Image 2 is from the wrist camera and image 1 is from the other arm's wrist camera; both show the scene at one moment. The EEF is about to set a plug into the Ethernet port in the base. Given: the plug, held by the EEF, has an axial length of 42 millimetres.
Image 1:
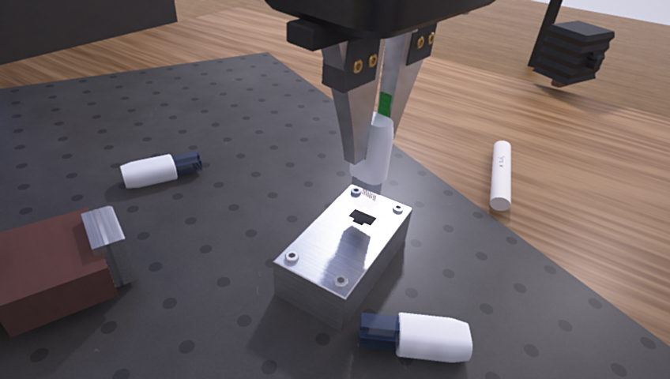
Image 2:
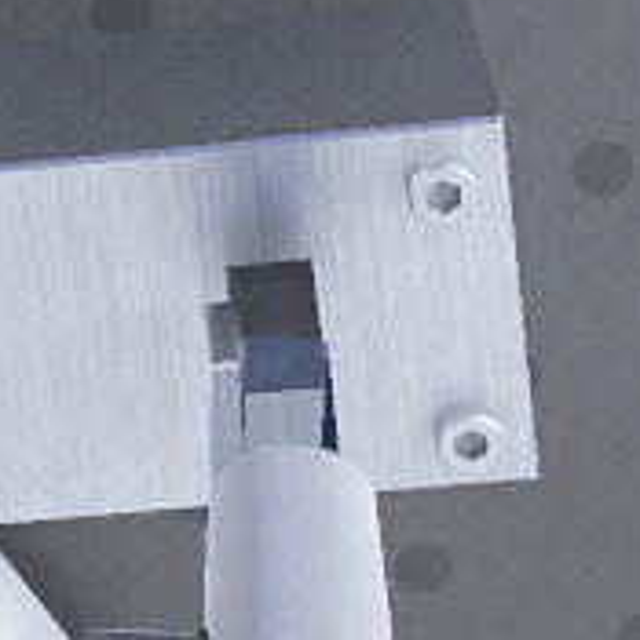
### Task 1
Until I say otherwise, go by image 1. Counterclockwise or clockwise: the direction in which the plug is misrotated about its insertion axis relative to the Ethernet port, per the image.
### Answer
clockwise
